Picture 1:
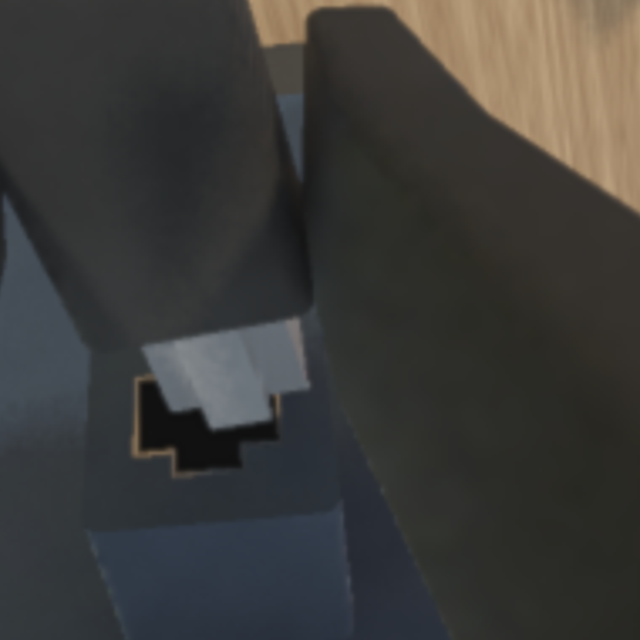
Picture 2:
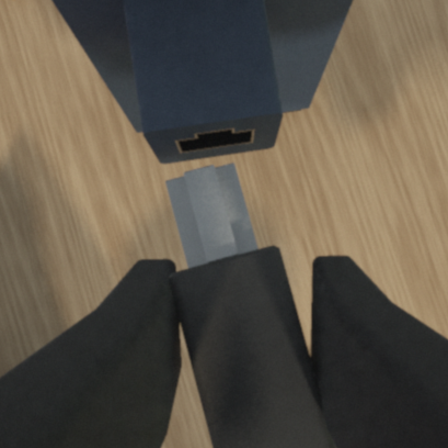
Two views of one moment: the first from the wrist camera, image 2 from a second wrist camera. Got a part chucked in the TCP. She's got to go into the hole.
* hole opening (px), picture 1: (206, 409)
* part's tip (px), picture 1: (237, 367)
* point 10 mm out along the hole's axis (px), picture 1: (192, 341)
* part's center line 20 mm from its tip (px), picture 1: (180, 221)
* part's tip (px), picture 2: (201, 175)
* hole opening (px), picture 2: (215, 141)
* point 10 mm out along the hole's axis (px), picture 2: (225, 199)
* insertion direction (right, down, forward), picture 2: [-0.16, -0.99, 0.06]
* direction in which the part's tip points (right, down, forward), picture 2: [-0.27, -0.96, 0.08]
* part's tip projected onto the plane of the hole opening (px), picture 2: (196, 144)
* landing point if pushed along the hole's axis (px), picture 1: (243, 402)
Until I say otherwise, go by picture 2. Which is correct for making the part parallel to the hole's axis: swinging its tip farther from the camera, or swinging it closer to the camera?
closer
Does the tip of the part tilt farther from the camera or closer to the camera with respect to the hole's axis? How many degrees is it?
2° farther
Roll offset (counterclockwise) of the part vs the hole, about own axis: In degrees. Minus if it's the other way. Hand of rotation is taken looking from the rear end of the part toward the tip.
1
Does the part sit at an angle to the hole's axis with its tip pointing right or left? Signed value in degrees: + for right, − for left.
-6
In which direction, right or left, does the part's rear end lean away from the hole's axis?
right
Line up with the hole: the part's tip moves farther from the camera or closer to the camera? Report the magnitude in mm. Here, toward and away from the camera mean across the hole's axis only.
0 mm
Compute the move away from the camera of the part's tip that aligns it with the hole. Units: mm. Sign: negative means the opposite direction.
0
